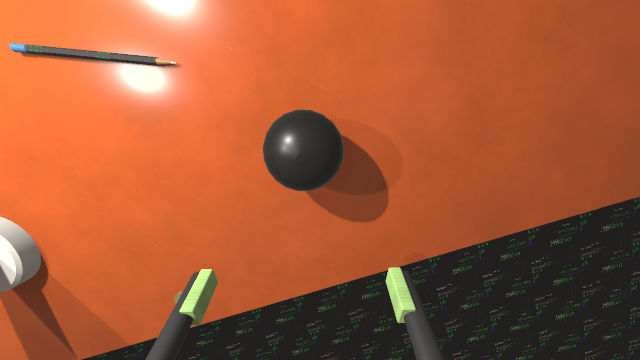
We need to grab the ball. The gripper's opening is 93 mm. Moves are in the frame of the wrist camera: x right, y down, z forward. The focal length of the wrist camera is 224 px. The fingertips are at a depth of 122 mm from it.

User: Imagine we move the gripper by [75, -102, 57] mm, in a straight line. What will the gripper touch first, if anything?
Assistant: The ball
